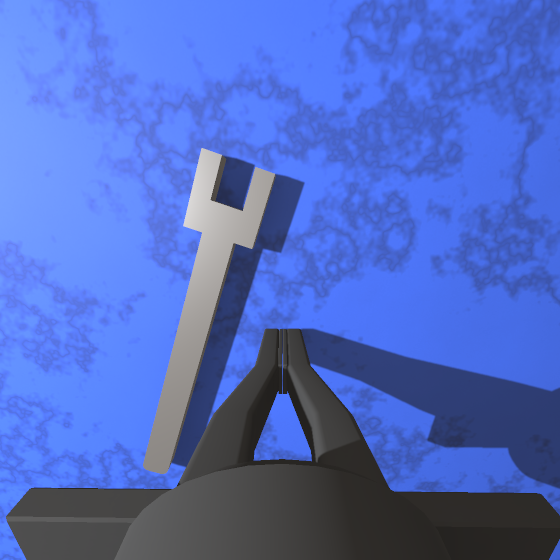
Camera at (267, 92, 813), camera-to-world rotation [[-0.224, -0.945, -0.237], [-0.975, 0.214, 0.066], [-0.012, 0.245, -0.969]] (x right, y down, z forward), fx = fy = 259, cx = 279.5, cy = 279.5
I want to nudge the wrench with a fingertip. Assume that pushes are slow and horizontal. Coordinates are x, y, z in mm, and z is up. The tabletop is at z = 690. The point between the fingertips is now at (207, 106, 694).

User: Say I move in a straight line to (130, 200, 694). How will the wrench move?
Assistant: It slides along with almost no turn.

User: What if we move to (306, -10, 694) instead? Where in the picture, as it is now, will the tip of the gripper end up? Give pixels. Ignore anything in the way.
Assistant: (521, 50)
